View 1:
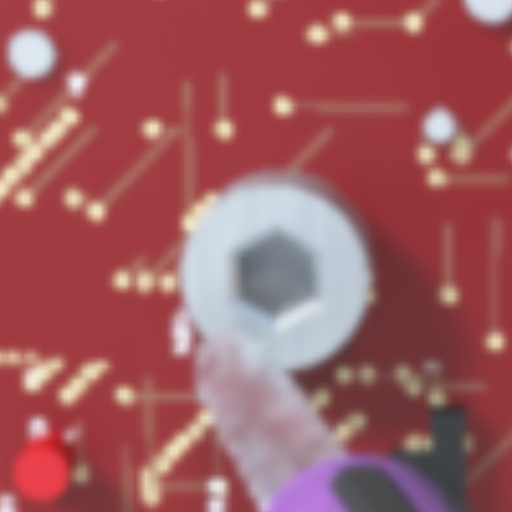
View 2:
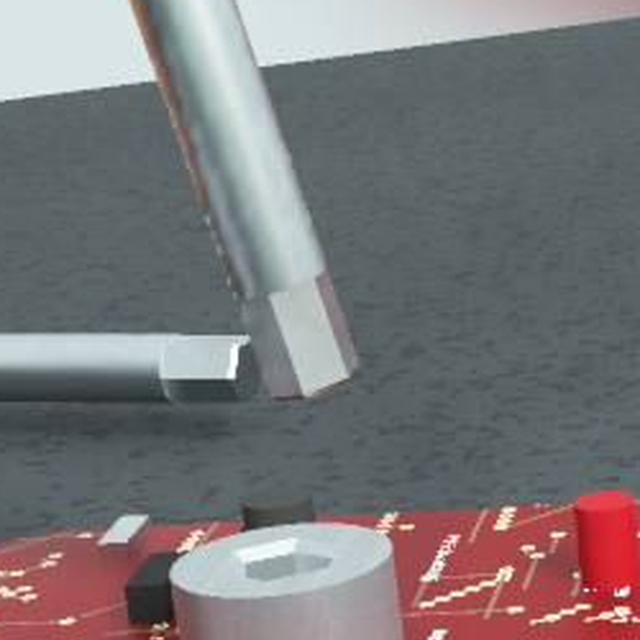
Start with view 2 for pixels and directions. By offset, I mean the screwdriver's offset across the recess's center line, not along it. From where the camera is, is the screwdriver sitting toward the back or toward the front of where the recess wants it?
back
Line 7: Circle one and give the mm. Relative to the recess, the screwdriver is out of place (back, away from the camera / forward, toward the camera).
Back, away from the camera, 5.6 mm
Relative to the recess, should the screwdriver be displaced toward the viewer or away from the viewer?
Toward the viewer
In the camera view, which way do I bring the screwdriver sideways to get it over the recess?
To the left
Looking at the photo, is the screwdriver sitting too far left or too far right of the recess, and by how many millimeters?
Too far right, 5.1 mm
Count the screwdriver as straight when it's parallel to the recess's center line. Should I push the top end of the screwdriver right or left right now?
Right
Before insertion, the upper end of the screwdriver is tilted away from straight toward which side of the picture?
Left
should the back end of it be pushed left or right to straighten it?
right
